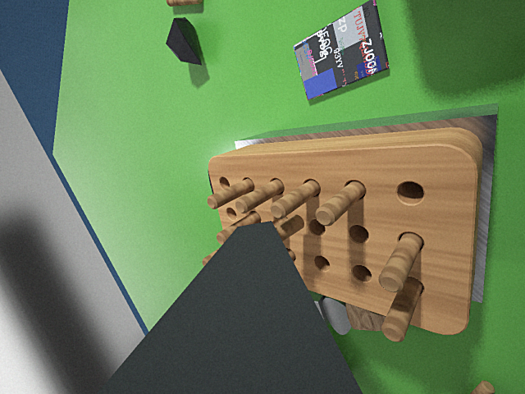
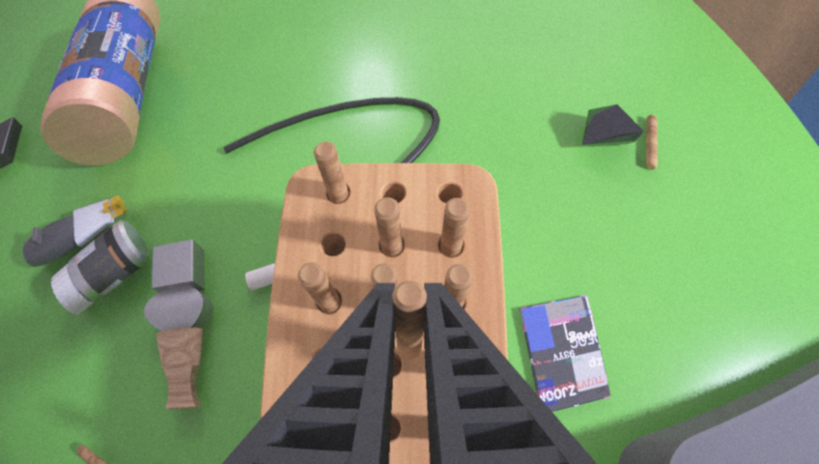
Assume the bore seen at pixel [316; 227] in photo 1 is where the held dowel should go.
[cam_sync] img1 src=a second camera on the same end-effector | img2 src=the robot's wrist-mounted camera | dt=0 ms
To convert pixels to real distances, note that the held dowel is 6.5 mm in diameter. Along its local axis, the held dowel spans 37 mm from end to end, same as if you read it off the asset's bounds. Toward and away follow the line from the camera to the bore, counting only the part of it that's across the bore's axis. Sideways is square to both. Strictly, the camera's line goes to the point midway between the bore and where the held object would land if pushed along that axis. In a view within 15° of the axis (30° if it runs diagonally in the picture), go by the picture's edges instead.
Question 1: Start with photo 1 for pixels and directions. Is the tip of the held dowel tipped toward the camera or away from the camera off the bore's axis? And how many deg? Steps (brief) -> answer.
Tip at (299, 221)
10 mm back along its center line: (283, 230)
If it were straight, that would be at (286, 231)
The difference has a component of 1.4 px away from the camera
At about 1.77 px/mm, that's 1.4 / 1.77 = 0.8 mm
Its back end leans asin(0.8 / 10) = 5° that way, so its tip points toward the camera
Answer: toward, 5 degrees
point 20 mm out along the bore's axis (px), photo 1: (291, 250)
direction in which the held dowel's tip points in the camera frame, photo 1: [0.72, -0.32, 0.62]
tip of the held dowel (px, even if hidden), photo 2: (409, 348)
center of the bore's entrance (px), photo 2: (388, 364)
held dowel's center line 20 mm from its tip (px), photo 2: (409, 323)
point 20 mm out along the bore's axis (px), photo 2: (382, 353)
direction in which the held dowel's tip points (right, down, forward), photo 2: [0.00, 0.51, 0.86]
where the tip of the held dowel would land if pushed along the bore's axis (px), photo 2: (409, 352)
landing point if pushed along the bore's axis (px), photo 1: (308, 214)
